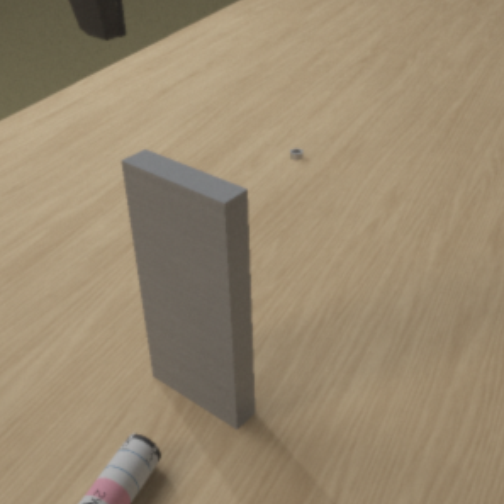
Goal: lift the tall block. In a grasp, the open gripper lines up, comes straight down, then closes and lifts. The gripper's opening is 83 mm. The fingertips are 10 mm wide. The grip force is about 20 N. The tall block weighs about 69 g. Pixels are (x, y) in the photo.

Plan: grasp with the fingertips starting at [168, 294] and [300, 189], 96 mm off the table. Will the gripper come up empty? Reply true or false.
false
